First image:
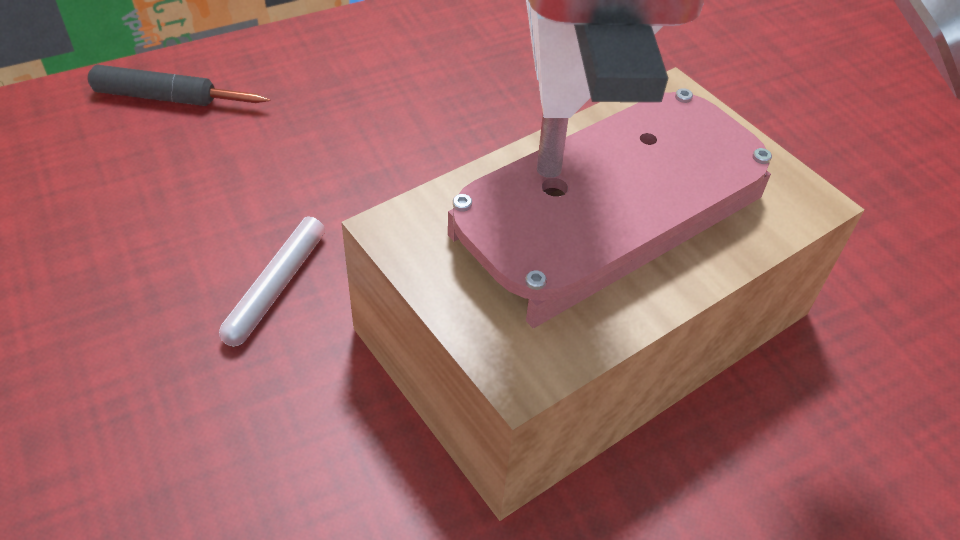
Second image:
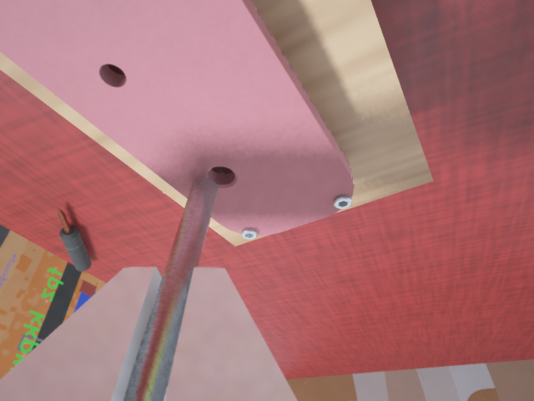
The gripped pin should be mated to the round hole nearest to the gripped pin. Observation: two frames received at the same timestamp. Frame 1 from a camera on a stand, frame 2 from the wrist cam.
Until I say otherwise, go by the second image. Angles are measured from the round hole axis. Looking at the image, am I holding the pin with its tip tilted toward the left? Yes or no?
No

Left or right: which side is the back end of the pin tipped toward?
Left

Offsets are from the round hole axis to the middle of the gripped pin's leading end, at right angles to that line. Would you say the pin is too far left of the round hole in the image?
Yes

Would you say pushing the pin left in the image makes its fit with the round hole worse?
Yes

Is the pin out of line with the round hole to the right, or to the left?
left

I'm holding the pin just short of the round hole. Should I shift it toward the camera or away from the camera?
I should shift it toward the camera.

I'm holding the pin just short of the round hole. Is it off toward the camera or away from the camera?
It's off away from the camera.

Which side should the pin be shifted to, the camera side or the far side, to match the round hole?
The camera side, 2 mm.
